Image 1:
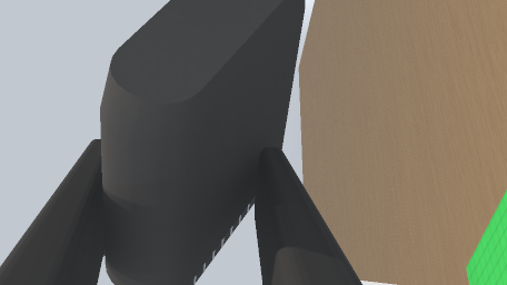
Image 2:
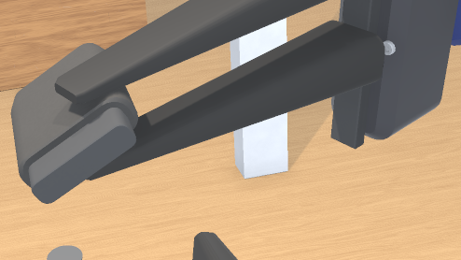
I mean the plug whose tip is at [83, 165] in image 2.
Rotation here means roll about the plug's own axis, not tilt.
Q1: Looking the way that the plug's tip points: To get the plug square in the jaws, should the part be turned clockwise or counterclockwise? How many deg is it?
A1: 32° counterclockwise
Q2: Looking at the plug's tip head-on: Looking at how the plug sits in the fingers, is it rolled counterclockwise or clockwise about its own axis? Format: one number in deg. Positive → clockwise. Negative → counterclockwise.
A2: -32
